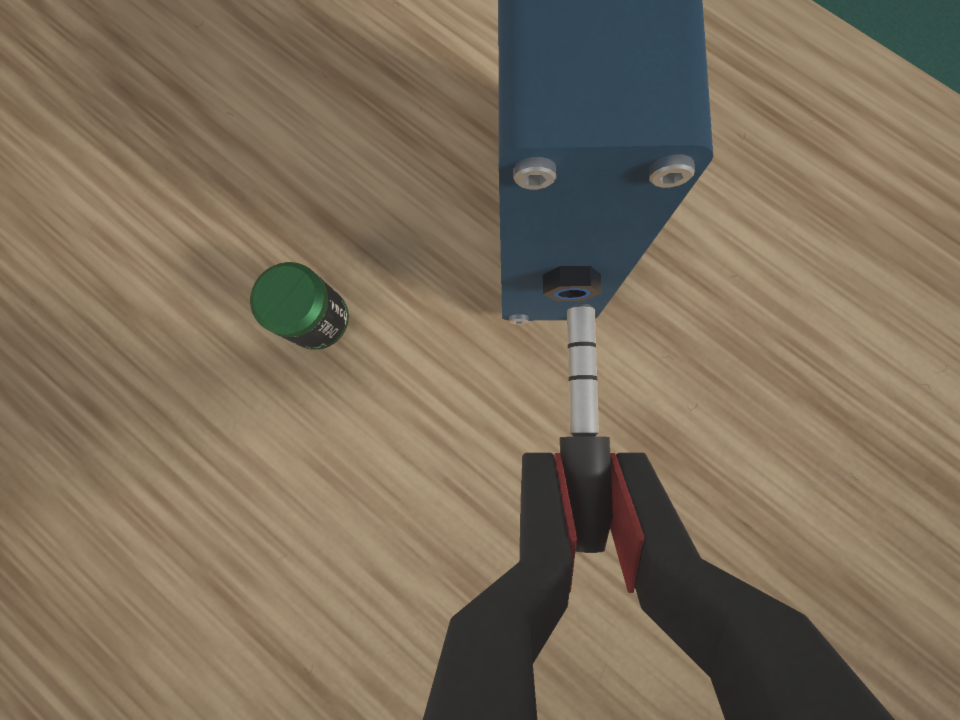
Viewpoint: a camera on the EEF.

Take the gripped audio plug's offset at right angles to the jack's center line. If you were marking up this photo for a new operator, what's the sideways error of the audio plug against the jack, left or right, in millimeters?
Right, 2 mm
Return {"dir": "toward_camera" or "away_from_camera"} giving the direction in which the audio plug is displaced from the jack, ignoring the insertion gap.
{"dir": "toward_camera"}
